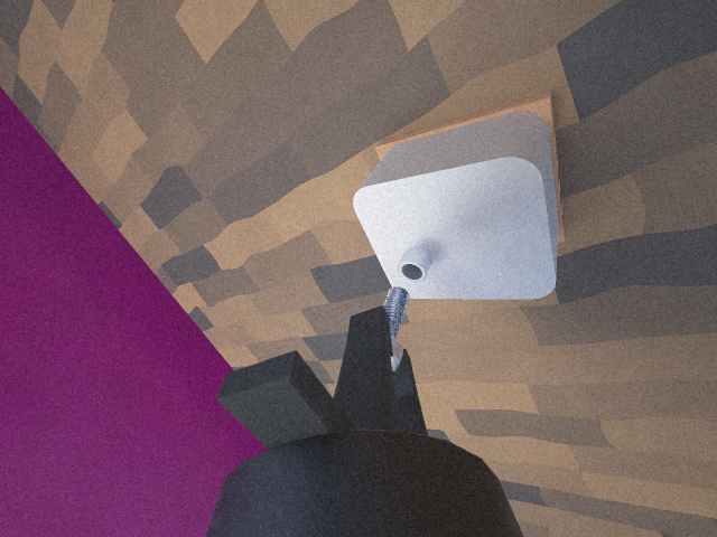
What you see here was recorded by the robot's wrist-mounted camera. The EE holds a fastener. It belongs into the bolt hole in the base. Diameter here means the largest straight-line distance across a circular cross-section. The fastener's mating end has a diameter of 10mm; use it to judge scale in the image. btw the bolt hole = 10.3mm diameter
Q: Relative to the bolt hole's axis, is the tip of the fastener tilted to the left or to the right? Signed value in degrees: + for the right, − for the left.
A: -2
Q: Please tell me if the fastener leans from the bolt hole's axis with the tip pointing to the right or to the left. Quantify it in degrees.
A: left, 2°
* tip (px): (399, 293)
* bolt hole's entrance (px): (411, 272)
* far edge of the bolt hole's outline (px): (408, 278)
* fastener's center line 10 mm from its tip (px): (393, 309)
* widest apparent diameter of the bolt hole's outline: 22 px
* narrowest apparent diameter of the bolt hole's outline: 15 px
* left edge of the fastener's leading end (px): (389, 289)
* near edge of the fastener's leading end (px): (402, 286)
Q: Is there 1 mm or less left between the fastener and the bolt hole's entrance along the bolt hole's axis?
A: no
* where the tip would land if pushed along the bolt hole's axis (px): (409, 272)
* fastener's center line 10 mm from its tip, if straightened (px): (392, 310)
